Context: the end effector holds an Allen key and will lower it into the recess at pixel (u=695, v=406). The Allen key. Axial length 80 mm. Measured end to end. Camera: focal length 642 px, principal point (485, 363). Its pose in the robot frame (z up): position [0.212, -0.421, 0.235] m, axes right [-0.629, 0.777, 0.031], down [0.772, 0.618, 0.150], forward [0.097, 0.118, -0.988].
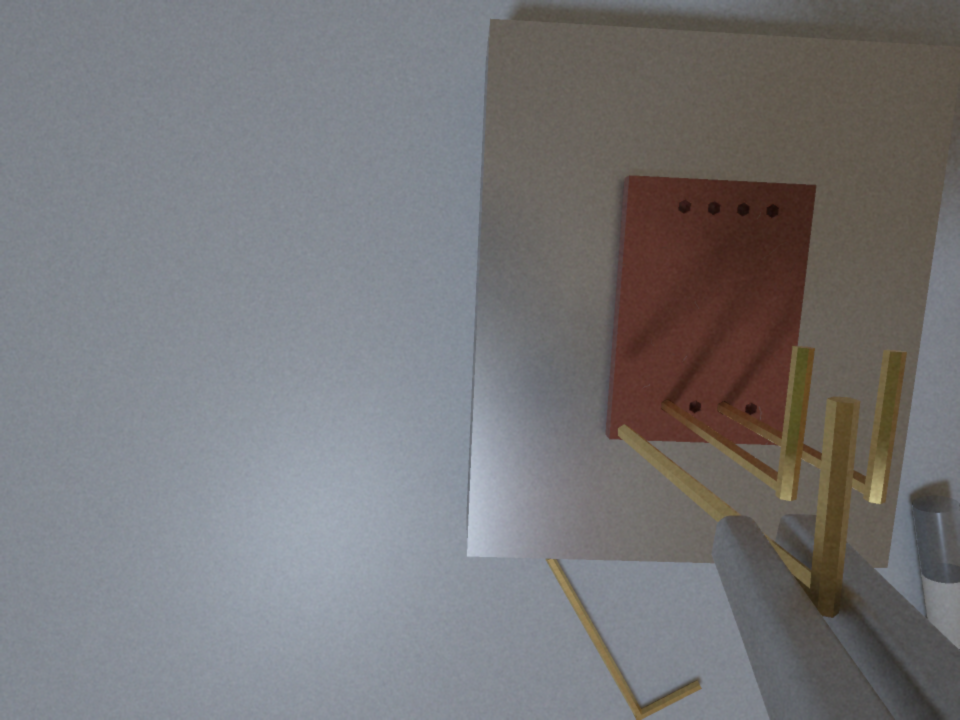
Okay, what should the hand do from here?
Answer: Tilt the Allen key's tail end 6° left, pivoting on its tip. Turn it 3° clockwise, as seen from its tail end. Shift the Allen key 30.4 mm right and 1.3 mm down in the image. Then push it straight in.
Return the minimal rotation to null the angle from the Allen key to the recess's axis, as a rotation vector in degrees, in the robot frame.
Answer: [6, 2, 0]
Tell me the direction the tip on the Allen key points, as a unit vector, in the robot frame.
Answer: [0.04, -0.10, -0.99]
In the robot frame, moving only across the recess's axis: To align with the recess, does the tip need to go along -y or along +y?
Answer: +y
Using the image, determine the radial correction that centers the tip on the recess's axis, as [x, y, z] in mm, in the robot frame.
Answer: [-18.1, 24.4, 0.0]
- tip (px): (623, 431)
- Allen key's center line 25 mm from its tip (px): (664, 464)
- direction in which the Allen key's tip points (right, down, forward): [-0.14, -0.18, 0.97]
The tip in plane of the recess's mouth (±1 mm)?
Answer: no
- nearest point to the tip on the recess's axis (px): (742, 435)
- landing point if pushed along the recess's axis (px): (596, 403)
